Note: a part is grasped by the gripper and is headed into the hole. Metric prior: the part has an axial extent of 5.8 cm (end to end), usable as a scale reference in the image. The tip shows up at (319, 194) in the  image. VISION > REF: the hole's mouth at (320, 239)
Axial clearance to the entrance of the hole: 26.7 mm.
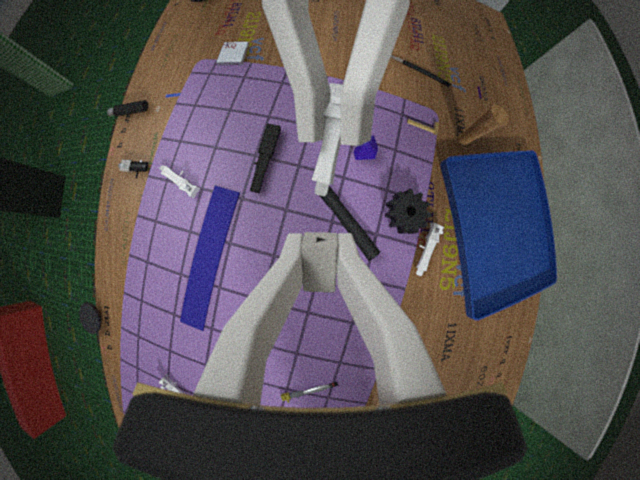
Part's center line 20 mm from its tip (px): (328, 157)
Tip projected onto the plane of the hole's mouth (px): (319, 240)
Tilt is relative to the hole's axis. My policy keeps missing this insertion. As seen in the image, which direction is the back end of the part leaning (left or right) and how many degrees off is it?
Right, 12.5 degrees
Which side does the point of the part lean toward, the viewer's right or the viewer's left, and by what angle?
The viewer's left, 12.5°
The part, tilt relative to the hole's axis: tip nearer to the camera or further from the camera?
Nearer
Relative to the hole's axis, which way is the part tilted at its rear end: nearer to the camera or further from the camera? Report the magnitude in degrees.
7.6° further
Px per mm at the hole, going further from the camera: 0.8
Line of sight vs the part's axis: 80.2°
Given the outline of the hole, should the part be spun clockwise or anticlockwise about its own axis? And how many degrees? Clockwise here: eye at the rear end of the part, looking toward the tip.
Hard to tell from this view: somewhere between 10.0° anticlockwise and 48.0° anticlockwise. I'd look again from closer, or from another side.
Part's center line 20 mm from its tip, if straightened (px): (319, 156)
